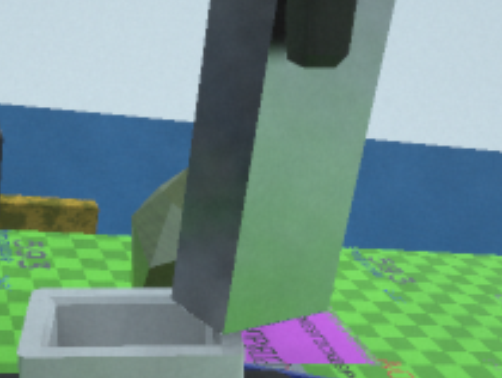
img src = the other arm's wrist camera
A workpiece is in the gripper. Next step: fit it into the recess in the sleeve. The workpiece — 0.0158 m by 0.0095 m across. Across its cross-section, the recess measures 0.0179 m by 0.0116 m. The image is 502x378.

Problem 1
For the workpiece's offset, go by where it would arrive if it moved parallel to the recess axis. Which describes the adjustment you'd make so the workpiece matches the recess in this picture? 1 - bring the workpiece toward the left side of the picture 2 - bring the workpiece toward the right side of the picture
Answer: 1
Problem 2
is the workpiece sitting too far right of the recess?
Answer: yes
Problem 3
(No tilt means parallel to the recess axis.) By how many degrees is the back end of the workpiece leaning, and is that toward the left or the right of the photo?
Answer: 6°, toward the right.
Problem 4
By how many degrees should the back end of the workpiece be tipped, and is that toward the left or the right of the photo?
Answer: 6°, toward the left.
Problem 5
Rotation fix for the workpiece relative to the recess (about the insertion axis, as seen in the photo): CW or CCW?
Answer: CW
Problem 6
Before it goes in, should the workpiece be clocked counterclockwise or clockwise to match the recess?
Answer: clockwise
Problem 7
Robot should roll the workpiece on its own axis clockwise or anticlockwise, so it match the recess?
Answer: clockwise
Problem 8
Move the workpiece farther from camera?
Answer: No
